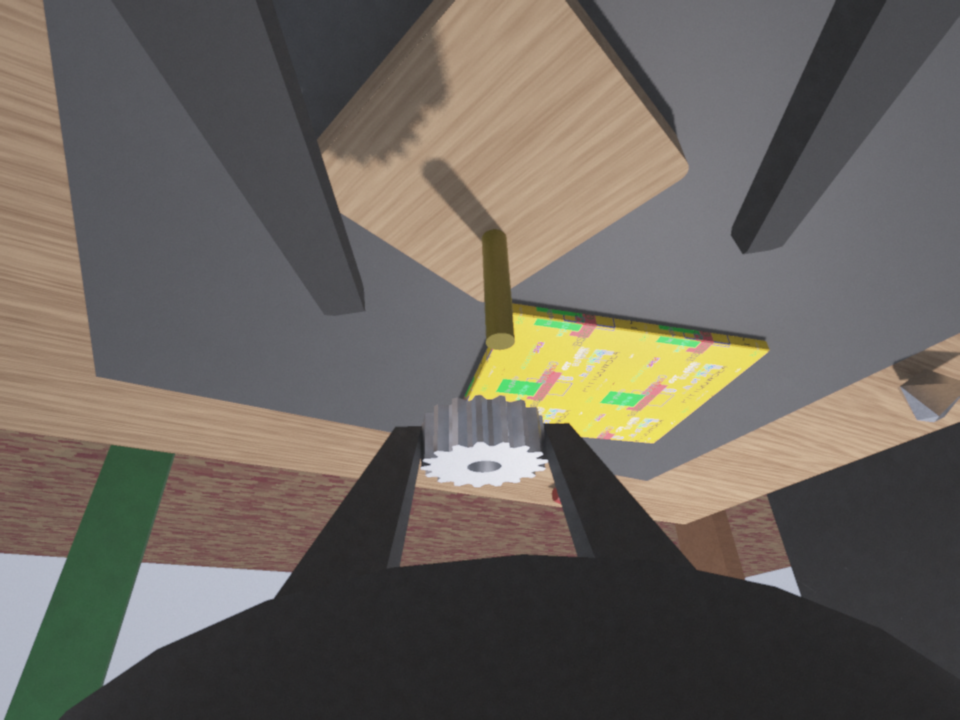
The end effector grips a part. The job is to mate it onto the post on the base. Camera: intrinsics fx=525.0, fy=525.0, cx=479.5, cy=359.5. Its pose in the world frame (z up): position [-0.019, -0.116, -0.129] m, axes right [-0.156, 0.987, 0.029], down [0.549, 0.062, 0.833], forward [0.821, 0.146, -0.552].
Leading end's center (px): [482, 422]
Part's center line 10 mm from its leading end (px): [484, 459]
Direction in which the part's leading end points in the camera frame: [-0.04, -0.85, 0.52]
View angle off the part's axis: 65°
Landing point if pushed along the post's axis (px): [479, 340]
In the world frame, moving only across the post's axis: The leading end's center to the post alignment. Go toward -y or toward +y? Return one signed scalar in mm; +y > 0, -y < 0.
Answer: 6.2
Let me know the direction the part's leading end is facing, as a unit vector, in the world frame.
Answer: [-0.04, -0.01, -1.00]
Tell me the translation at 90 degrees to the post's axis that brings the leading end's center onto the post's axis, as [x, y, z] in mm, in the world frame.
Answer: [0.2, 6.2, 0.0]
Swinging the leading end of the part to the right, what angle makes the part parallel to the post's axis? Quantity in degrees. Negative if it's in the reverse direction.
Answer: 0
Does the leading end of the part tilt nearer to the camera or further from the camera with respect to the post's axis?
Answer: Nearer
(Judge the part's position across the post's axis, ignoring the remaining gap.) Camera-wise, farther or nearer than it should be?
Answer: Nearer
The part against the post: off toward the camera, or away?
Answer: toward the camera
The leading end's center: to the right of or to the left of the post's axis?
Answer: Left
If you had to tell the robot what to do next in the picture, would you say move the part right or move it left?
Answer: I'd say move it right.
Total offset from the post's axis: 6.2 mm
